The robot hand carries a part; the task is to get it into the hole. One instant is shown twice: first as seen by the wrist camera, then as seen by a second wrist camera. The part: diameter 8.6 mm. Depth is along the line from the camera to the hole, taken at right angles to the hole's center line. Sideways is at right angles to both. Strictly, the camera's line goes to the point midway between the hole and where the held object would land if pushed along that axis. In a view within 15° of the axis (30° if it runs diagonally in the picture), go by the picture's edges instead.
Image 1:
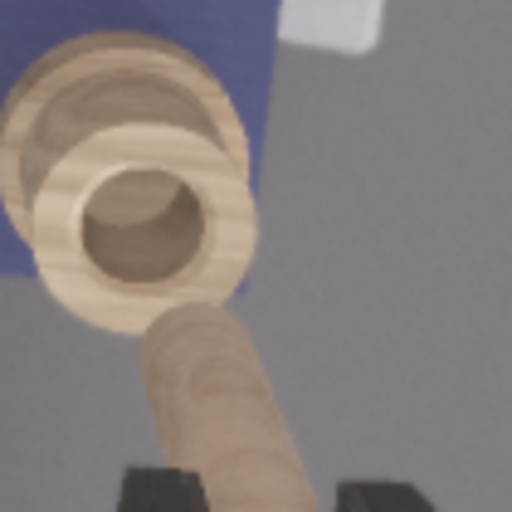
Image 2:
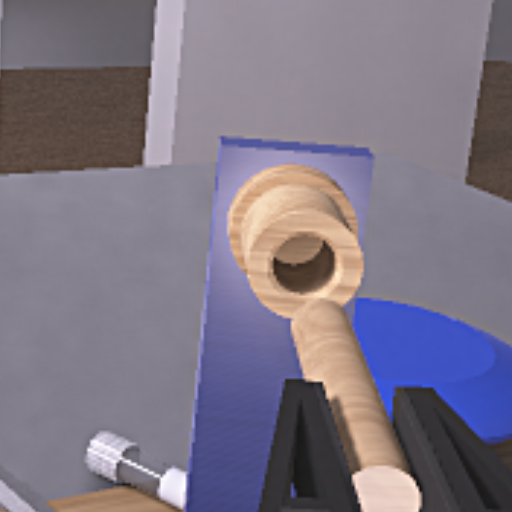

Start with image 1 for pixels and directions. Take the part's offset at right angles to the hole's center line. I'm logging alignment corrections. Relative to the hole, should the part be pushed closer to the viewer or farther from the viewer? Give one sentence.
It should be pushed closer to the viewer.
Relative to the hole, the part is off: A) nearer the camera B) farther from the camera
B
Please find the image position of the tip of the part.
(194, 355)
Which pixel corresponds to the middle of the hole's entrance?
(143, 229)
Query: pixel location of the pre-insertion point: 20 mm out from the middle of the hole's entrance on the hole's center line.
(171, 314)
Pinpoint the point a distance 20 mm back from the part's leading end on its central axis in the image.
(234, 469)
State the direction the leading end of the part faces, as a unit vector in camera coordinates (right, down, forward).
[0.06, -0.24, 0.97]
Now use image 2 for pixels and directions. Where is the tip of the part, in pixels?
(320, 325)
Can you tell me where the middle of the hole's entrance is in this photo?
(305, 266)
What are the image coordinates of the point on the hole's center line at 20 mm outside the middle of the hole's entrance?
(320, 311)
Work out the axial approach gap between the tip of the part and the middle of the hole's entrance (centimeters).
2.7 cm
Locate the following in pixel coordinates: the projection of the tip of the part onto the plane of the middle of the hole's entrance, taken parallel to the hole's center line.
(299, 263)
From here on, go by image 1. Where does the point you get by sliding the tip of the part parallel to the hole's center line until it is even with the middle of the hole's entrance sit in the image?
(154, 235)
